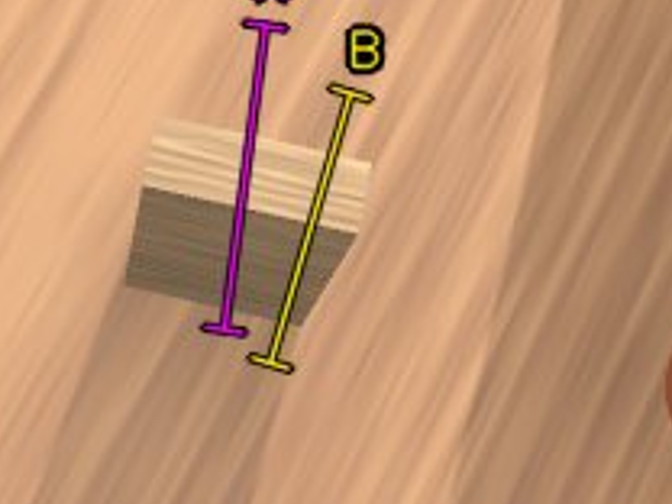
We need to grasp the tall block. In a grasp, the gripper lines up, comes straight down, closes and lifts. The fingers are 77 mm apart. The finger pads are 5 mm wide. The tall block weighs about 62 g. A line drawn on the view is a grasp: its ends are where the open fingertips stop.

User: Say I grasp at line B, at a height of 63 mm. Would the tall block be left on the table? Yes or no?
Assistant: No
